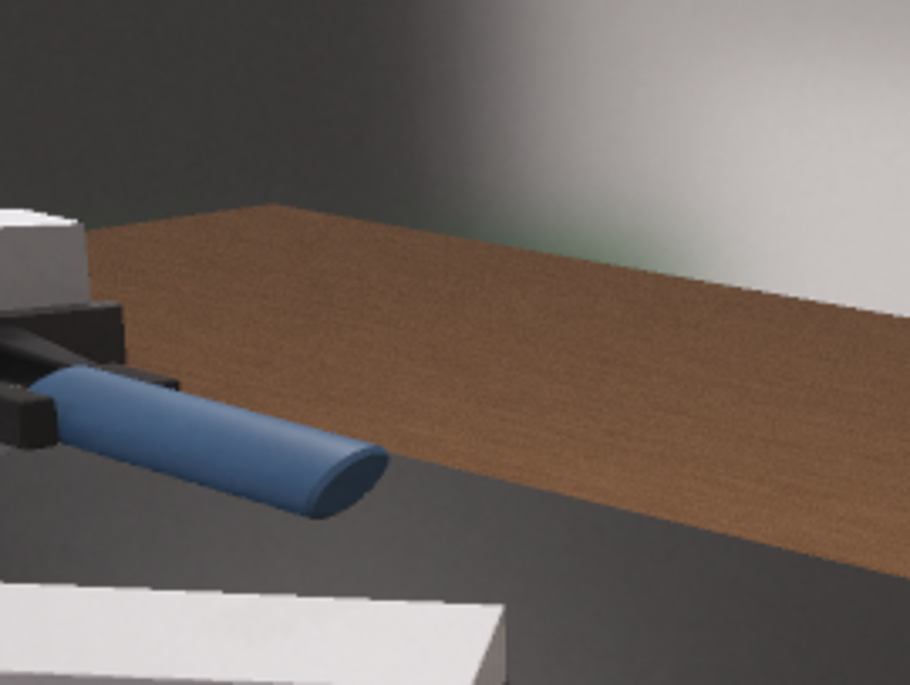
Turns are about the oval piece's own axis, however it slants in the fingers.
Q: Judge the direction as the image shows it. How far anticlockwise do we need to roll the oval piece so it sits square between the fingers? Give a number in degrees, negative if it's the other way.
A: -19.9
